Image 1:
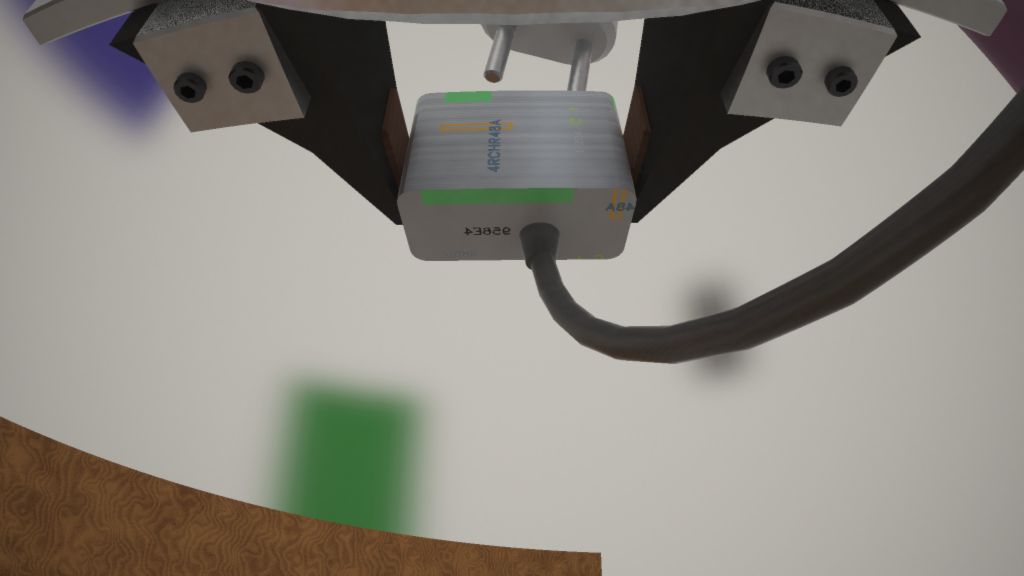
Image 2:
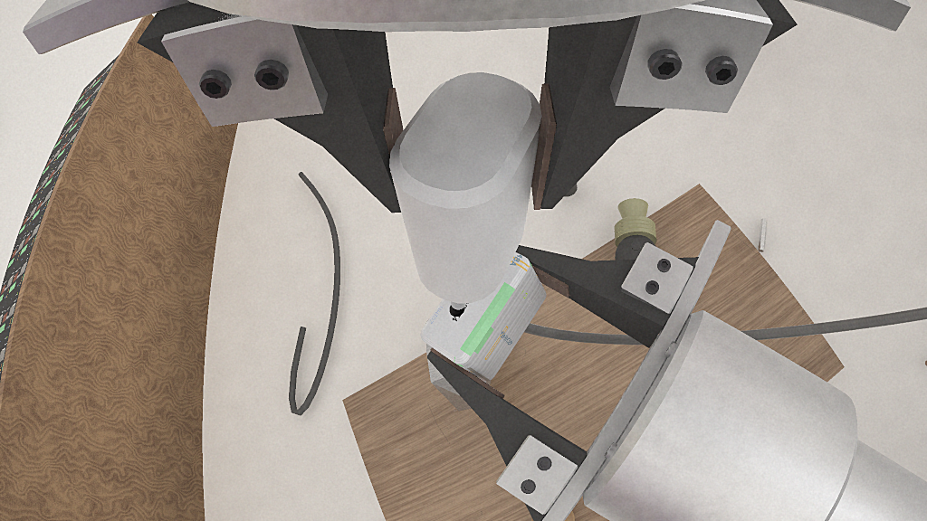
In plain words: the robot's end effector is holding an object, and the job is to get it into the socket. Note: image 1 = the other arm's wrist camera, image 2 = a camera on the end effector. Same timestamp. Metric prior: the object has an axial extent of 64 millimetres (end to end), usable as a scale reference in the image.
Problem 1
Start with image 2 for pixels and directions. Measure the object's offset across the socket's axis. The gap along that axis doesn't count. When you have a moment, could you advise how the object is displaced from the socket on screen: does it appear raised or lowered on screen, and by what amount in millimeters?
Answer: Lowered, 2.3 mm

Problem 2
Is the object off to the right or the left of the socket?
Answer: It's off to the right.

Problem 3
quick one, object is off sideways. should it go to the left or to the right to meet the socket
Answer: to the left

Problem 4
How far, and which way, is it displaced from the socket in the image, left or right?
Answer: 3.3 mm right

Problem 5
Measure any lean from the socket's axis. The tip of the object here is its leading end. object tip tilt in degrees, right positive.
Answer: -18.6

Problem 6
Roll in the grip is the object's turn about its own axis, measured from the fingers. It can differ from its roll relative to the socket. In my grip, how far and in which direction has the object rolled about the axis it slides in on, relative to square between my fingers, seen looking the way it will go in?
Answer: 26.4° clockwise

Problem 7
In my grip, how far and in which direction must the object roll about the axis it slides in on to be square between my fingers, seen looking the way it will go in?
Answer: 26.4° counterclockwise

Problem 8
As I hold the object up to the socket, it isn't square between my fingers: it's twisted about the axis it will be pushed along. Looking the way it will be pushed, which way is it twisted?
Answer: Clockwise

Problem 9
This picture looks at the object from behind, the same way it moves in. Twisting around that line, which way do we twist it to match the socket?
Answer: Clockwise.

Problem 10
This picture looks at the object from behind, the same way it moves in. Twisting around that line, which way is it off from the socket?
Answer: Counterclockwise.

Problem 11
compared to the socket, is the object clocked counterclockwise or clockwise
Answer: counterclockwise
